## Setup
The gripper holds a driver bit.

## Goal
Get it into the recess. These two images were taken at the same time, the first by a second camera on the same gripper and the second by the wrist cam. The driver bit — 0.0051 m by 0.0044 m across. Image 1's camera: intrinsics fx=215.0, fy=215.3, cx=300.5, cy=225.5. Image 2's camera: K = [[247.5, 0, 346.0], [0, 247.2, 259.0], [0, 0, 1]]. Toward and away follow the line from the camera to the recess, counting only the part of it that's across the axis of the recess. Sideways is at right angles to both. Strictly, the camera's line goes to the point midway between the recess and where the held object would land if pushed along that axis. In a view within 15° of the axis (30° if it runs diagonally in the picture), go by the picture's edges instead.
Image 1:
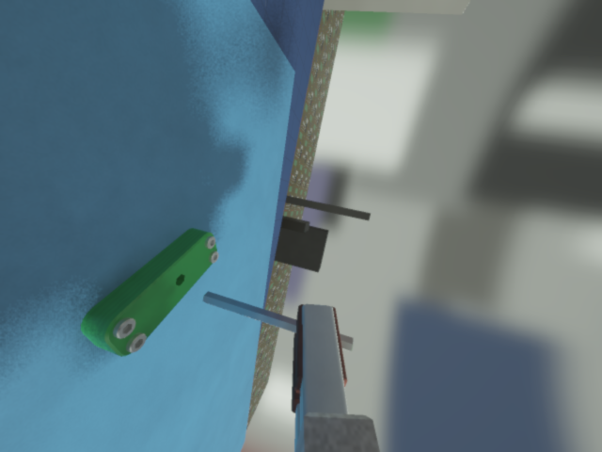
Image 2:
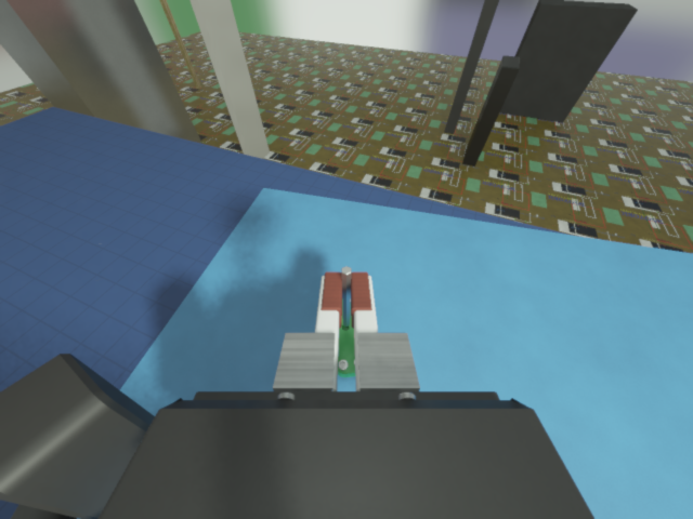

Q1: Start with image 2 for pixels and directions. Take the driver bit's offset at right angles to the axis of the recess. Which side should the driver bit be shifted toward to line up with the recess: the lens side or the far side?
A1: the far side
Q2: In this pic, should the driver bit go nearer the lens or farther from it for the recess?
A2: Farther
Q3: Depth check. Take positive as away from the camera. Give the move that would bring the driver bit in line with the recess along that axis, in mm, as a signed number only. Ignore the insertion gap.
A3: +3.5
